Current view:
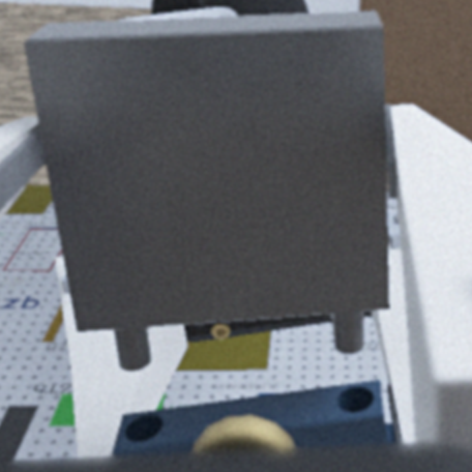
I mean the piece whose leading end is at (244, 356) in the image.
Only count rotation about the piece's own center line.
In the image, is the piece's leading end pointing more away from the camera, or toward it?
Away
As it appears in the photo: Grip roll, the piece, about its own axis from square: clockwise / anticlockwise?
Anticlockwise
